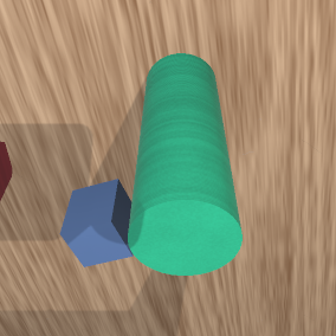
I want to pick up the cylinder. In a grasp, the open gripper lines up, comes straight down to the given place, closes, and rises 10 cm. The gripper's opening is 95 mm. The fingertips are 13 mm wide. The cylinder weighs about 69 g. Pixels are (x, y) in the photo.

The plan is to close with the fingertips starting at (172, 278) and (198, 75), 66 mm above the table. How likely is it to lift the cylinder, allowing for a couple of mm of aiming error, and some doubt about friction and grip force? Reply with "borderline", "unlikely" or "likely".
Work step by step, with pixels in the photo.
Way in: clear.
The fingers overlap it by 20 mm from their tips.
Width at the pads: 33 mm
Once gripped, the pads press on it head-on.
Weight: about 69 g
Center of mass: (182, 143), 0 mm horizontally from the middle of where it's gripped
The pads can hold that.
Answer: likely
